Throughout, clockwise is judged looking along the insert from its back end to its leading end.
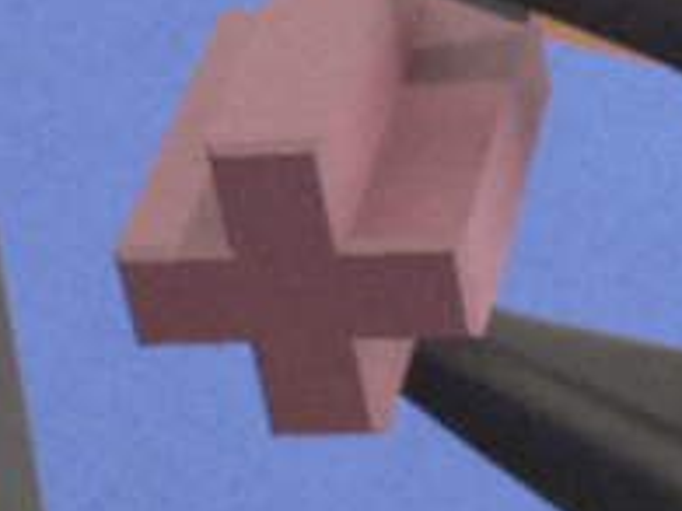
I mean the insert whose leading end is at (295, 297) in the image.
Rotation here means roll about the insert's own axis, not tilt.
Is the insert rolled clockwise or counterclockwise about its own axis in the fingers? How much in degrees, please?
Clockwise, 28 degrees

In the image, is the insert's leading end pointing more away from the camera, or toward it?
Toward

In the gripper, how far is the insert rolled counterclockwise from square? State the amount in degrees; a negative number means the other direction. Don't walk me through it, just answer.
-28
